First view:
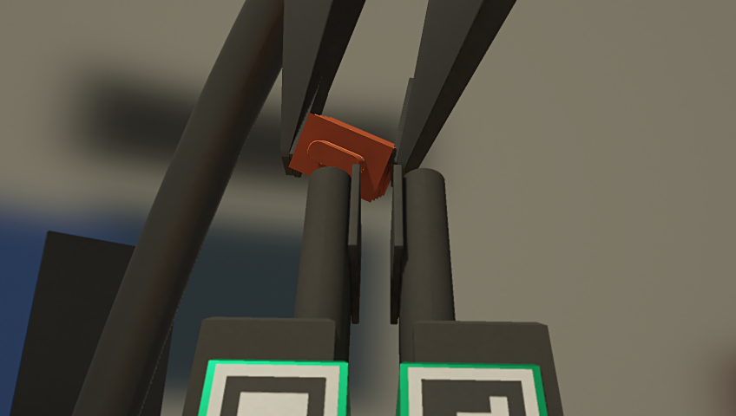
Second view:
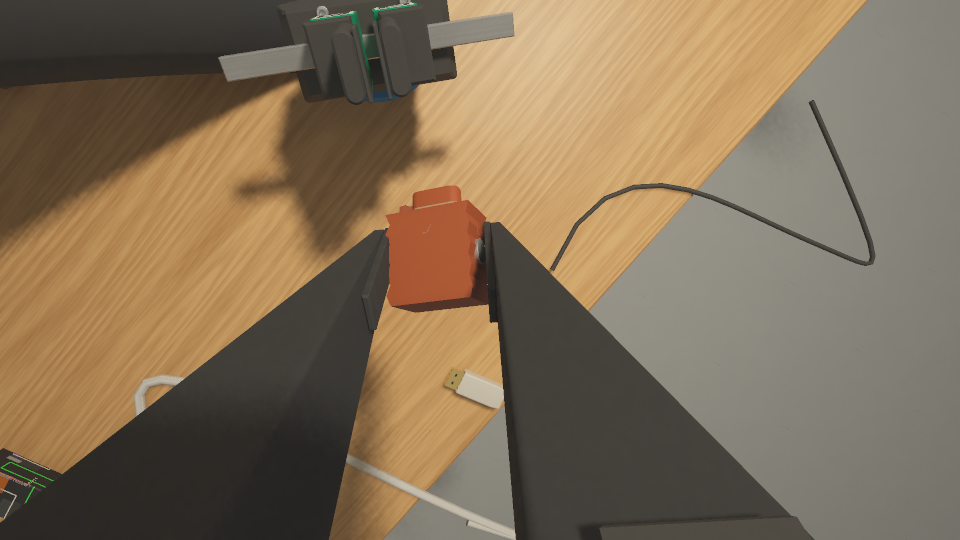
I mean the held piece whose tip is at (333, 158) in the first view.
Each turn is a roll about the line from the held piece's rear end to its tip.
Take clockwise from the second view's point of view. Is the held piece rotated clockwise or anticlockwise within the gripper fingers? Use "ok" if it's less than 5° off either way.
Anticlockwise
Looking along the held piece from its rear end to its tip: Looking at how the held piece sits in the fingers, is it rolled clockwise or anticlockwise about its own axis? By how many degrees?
17° anticlockwise
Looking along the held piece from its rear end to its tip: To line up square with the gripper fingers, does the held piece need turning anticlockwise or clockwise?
Clockwise
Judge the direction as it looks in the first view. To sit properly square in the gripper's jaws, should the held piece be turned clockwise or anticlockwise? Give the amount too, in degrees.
17° anticlockwise
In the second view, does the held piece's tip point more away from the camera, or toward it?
Away
